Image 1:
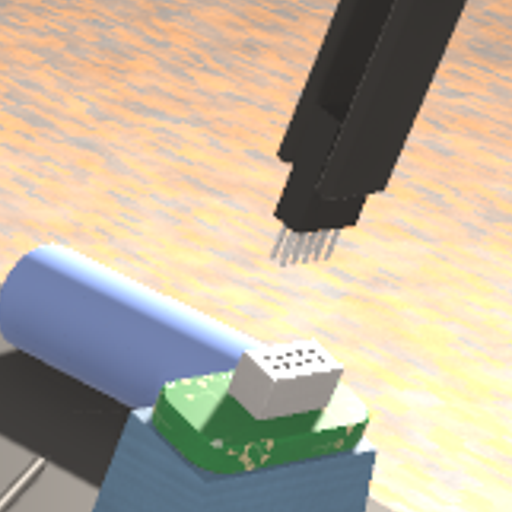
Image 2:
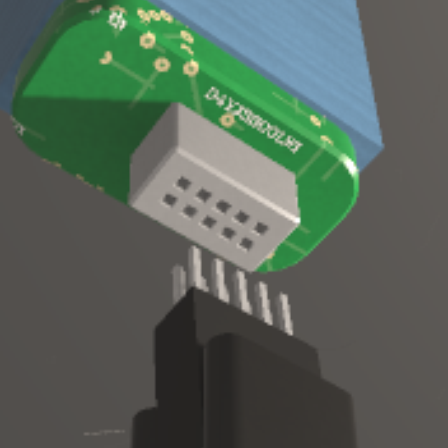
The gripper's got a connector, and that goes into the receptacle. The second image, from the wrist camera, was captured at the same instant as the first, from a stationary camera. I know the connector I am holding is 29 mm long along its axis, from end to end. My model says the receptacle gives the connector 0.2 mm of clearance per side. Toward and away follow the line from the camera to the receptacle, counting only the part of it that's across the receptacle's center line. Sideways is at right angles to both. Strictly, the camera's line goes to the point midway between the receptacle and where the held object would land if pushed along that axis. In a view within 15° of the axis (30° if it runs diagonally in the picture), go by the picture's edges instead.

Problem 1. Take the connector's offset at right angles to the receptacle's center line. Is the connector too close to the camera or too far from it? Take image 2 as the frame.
Too close
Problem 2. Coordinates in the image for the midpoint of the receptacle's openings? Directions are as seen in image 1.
[294, 359]
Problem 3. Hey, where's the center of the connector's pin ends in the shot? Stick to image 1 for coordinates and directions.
[299, 259]
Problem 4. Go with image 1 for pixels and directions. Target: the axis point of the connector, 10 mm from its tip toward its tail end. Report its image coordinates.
[319, 208]
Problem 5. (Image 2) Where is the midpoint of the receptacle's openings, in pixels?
[215, 215]
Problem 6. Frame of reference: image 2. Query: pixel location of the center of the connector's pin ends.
[230, 283]
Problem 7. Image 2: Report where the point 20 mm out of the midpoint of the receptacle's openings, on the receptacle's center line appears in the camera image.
[219, 347]
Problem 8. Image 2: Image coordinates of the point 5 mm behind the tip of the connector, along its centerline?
[234, 319]
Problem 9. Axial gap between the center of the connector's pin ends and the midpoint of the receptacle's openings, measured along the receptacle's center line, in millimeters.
17 mm
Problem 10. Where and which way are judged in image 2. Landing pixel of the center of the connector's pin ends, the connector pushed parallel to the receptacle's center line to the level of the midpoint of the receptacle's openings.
[225, 169]
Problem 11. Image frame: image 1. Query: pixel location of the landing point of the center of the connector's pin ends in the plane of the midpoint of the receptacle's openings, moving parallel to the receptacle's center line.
[264, 343]
